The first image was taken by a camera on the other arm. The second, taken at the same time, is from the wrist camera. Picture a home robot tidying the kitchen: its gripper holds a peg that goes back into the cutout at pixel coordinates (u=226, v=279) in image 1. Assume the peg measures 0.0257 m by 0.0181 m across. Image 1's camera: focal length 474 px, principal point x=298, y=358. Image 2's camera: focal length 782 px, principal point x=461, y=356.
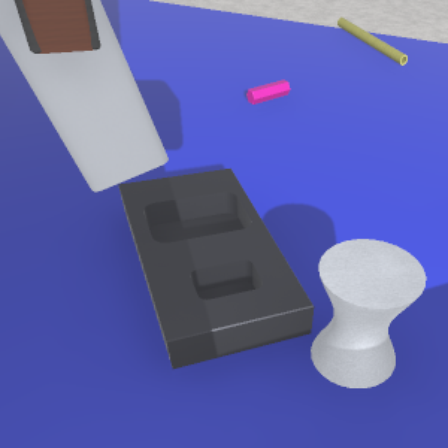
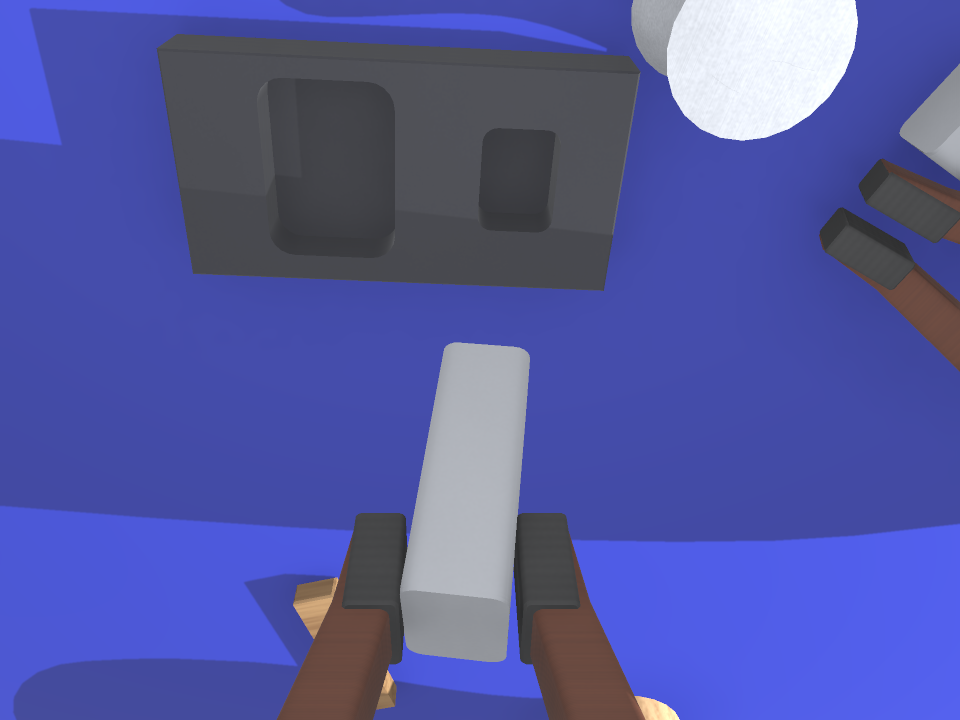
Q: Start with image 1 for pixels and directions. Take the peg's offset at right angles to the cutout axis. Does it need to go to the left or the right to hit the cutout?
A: right

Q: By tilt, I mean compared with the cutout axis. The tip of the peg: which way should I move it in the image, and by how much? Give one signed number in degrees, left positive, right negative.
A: 15°

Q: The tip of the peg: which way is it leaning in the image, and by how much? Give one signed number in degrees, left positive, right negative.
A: -15°

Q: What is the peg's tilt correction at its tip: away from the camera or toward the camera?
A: The tip needs 4° away from the camera.

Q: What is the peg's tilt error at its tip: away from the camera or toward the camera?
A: The tip is off by 4° toward the camera.

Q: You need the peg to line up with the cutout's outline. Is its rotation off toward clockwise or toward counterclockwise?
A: It's off toward counterclockwise.

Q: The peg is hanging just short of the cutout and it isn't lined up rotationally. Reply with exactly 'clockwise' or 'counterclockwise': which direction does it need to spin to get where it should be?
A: clockwise
